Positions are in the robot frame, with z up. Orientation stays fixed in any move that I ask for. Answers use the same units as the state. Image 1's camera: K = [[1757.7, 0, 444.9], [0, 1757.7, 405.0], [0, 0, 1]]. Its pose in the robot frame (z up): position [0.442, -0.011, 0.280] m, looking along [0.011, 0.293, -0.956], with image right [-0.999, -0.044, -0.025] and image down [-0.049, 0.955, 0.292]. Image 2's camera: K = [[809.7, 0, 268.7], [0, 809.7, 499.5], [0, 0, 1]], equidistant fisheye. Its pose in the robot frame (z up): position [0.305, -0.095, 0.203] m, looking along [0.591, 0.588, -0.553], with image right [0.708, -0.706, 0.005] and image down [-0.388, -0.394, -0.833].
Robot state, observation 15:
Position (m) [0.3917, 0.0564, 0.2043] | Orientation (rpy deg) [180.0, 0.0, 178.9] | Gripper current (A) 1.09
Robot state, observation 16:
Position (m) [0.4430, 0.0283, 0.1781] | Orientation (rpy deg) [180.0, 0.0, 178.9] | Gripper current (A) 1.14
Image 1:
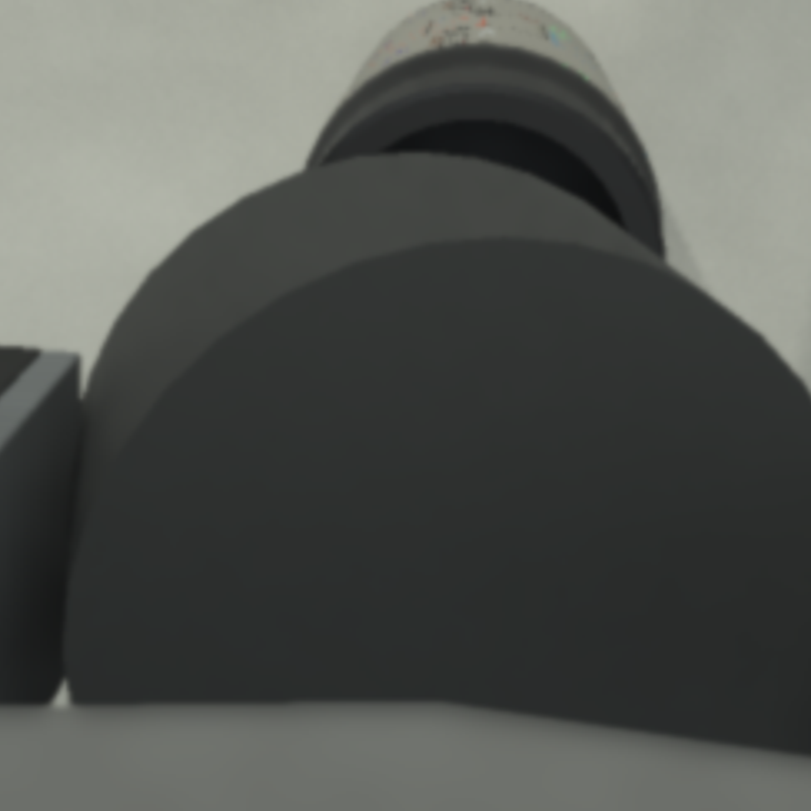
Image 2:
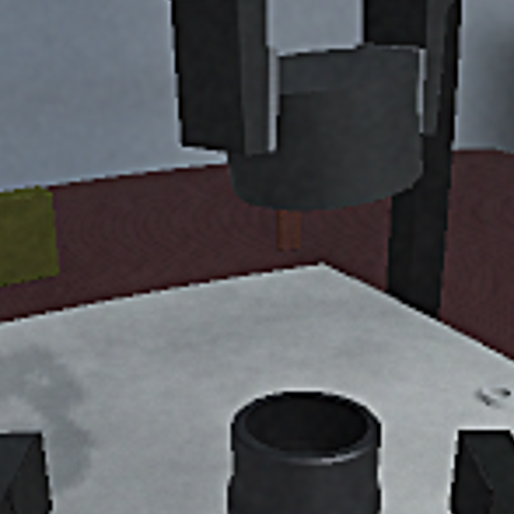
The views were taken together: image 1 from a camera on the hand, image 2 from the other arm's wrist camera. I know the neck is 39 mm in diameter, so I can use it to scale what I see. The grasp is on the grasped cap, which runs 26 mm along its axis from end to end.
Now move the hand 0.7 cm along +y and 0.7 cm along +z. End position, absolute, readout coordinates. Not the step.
[0.4430, 0.0353, 0.1851]

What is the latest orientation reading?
[180.0, 0.0, 178.9]
